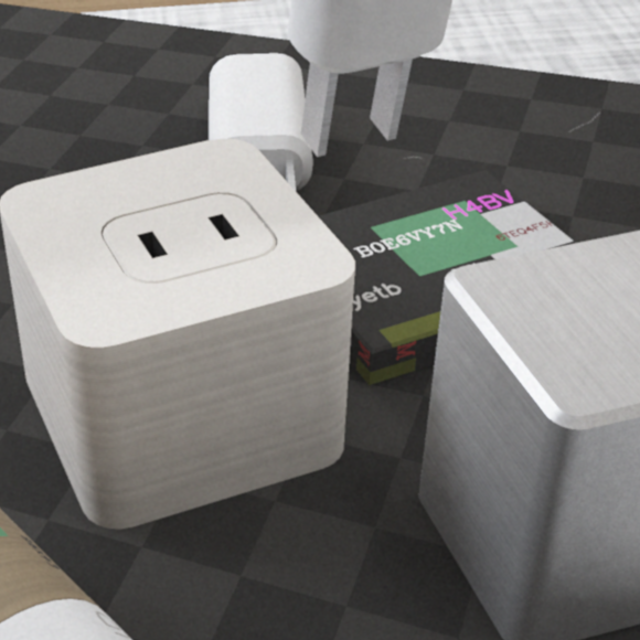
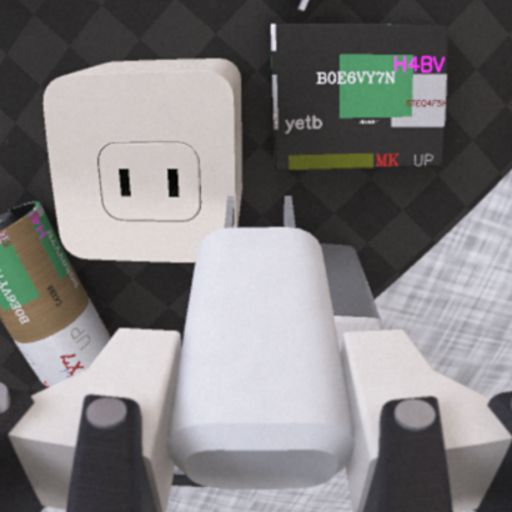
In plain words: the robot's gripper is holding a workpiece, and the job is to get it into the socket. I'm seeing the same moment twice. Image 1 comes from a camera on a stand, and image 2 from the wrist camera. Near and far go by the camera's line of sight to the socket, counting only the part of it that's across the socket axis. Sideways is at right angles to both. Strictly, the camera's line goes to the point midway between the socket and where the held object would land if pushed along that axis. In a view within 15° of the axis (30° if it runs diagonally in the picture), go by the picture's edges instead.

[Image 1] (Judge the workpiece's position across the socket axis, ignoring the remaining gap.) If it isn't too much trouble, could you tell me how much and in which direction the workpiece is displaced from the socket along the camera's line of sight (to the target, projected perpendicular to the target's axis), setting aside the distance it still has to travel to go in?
10.3 mm away from the camera
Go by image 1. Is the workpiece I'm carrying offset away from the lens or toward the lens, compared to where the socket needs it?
It's offset away from the lens.
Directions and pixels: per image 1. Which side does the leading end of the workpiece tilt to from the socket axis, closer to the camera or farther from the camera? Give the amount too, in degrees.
farther, 9°
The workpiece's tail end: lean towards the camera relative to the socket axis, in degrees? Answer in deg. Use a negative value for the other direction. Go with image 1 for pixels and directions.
9
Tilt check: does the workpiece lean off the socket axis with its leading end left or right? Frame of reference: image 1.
left
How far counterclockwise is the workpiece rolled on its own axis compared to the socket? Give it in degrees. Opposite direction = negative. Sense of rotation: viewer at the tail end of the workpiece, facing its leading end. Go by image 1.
0
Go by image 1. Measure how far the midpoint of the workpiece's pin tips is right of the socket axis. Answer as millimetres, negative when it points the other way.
26.1
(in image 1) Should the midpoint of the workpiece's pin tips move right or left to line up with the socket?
left
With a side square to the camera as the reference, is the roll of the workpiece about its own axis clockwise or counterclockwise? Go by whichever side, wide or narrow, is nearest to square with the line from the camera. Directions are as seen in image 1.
counterclockwise
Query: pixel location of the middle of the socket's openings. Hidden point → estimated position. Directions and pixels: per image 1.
(188, 235)
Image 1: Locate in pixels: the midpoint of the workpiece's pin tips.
(347, 137)
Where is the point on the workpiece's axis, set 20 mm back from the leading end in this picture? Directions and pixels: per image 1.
(365, 33)
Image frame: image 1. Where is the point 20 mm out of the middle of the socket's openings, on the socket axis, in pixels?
(183, 129)
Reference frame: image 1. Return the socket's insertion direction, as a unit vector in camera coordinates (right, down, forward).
[0.06, 0.78, 0.62]
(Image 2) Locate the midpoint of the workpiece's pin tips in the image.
(259, 207)
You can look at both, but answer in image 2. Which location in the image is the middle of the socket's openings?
(148, 182)
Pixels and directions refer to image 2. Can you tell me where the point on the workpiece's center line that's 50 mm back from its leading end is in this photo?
(260, 387)
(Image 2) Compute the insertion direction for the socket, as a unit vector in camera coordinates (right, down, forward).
[0.02, -0.30, 0.95]
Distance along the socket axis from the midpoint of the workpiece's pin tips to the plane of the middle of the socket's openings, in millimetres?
12.3 mm
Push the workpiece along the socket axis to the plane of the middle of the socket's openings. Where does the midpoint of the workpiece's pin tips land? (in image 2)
(259, 188)
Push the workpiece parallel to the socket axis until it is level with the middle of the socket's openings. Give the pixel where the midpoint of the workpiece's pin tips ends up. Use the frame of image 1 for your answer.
(344, 201)
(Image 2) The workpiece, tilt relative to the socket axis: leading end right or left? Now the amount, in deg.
left, 4°
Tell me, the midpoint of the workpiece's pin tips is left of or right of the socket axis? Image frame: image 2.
right
